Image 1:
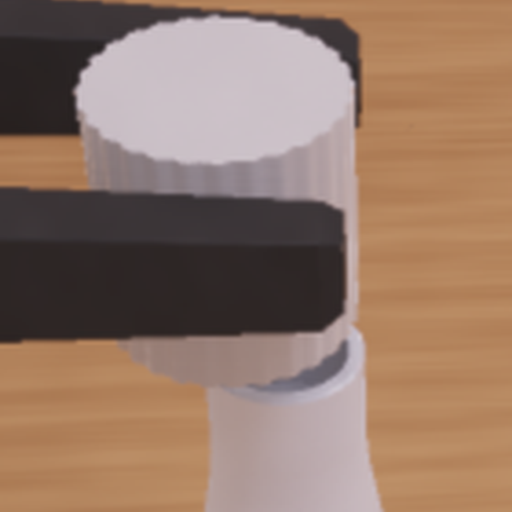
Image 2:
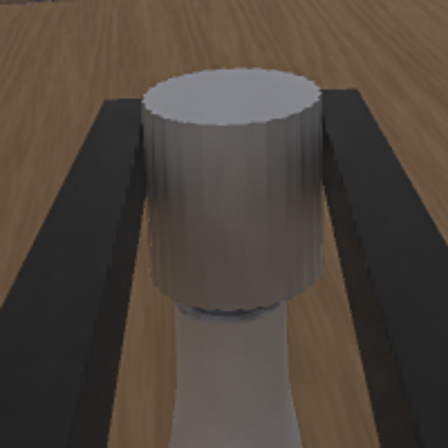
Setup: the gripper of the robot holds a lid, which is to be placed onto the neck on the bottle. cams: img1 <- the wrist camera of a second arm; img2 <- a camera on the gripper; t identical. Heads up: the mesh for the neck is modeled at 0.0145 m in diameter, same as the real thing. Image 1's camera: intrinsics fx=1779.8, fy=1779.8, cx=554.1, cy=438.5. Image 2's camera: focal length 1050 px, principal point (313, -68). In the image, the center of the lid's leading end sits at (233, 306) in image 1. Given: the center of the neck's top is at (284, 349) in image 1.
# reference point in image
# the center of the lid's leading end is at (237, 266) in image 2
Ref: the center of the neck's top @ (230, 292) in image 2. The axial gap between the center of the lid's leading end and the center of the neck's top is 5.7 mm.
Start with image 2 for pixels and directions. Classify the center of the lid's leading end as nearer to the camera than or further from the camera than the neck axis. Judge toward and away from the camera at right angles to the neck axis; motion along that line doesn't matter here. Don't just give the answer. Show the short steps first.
Image 2: leading end at (237, 266), neck at (230, 292)
Image 1: leading end at (233, 306), neck at (284, 349)
Let g be the gap along the axis, d the offset away from image 2's camera, and s the offset to the right in image 2
s ≈ 1.0 mm
In image 2 it looks 3.1 mm out along the axis: 0.88 g + 0.47 d = 3.1
In image 1 it looks -4.2 mm across the axis (right is positive): 0.99 d - 0.1 s = -4.2
Solving: g = 5.7 mm, d = -4.1 mm
Final answer: nearer
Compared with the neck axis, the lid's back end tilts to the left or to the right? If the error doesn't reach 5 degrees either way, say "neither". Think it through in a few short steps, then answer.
Leading end at (237, 266)
20 mm back along its center line: (232, 113)
If it were straight, that would be at (232, 113)
The difference has a component of 0.0 px to the left
At about 8.22 px/mm, that's 0.0 / 8.22 = 0.0 mm
Its back end leans asin(0.0 / 20) = 0° that way
Final answer: neither
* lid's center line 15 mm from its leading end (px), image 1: (222, 164)
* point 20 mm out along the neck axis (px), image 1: (274, 165)
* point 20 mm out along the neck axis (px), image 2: (225, 145)
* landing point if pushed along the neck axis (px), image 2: (238, 308)
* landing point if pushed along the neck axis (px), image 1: (237, 356)
